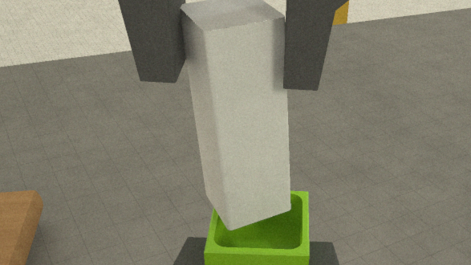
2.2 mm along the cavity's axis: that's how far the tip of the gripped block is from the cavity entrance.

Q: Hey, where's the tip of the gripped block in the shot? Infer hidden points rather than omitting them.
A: (247, 201)
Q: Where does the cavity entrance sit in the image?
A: (260, 218)
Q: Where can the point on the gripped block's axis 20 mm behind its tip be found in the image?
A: (241, 130)
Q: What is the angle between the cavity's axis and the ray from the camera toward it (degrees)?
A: 49
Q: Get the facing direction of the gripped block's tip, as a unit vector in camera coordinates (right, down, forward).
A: [-0.01, 0.81, 0.59]
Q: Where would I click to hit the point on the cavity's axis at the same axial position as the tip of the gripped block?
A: (260, 211)
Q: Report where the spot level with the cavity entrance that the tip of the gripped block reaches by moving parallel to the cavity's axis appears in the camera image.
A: (247, 208)
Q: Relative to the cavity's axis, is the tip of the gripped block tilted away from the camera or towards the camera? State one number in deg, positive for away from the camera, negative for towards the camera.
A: 0
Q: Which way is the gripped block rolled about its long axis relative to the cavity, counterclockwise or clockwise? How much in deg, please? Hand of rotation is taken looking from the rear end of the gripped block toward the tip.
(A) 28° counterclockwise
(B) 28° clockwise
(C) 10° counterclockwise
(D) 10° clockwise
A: A
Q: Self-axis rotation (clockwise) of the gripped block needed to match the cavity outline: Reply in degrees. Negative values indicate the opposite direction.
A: 28
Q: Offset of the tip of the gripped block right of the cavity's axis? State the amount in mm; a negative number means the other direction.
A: -3.0
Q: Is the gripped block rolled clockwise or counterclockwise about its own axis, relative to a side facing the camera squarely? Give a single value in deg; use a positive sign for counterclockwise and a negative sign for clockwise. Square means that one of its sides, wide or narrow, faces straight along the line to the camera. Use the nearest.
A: 20
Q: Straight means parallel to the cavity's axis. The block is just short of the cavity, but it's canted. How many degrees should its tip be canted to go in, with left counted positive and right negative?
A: +4°
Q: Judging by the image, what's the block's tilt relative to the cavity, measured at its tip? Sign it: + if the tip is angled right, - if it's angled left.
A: 4°
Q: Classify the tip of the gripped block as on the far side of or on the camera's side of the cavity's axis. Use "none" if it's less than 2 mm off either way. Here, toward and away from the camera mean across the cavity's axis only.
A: Far side
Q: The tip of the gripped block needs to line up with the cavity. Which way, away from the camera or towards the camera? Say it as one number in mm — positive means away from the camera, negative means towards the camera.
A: -3.9
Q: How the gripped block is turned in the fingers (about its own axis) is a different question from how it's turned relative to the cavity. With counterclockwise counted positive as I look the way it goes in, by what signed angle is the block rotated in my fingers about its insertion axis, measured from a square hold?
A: 28°
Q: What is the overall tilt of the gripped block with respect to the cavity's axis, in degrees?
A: 4
